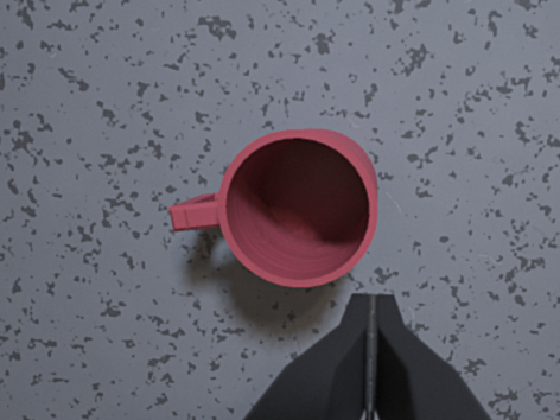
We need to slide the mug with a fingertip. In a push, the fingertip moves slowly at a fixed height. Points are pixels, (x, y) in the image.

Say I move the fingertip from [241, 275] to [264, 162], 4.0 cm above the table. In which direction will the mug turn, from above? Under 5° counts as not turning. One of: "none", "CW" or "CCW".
CW
